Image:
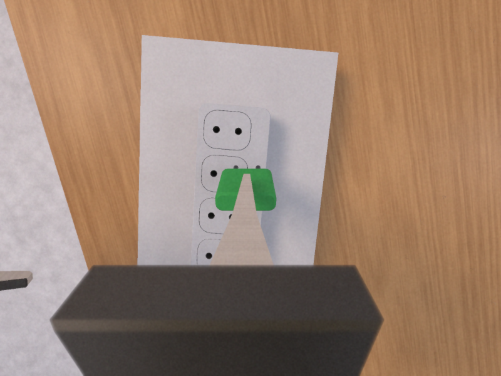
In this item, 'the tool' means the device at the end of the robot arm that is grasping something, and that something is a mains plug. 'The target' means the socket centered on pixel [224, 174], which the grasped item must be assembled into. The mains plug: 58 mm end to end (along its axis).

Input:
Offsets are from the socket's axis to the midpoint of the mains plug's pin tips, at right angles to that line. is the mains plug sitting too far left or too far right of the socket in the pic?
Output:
too far right
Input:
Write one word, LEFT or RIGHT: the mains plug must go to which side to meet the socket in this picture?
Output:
LEFT
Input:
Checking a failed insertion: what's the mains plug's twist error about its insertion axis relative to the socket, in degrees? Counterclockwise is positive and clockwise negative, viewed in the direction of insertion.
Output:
5°
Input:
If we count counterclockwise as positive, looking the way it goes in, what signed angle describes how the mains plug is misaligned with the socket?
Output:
5°
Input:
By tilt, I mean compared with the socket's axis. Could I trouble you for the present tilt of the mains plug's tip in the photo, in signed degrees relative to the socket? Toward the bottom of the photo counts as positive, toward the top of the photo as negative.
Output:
-20°
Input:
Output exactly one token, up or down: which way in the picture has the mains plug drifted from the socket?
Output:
up
